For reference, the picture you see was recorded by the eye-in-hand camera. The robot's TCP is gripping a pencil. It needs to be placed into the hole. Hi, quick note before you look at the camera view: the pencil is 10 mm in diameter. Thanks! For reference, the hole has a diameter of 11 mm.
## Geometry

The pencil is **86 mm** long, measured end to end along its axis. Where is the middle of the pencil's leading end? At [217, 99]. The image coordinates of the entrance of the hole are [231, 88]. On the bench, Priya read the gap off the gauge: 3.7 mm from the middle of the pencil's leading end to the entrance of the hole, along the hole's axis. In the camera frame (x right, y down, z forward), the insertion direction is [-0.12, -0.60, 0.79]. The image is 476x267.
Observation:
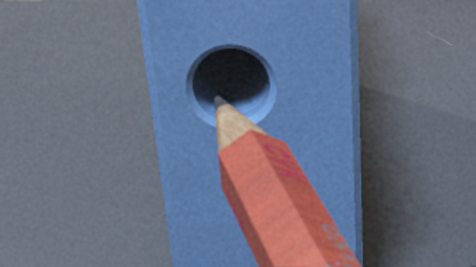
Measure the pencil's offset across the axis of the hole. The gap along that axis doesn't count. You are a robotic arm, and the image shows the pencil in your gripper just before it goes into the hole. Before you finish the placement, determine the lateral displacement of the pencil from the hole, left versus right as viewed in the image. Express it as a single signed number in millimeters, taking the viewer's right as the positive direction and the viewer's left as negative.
-2.0 mm

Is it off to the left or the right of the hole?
left

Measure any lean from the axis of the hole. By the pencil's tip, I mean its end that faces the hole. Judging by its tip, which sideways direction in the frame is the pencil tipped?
Left

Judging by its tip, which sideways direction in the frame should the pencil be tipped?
Right
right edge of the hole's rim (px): [270, 87]
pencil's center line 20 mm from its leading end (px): [251, 162]
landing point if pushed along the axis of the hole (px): [217, 88]
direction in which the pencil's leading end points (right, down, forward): [-0.32, -0.57, 0.76]
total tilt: 12°
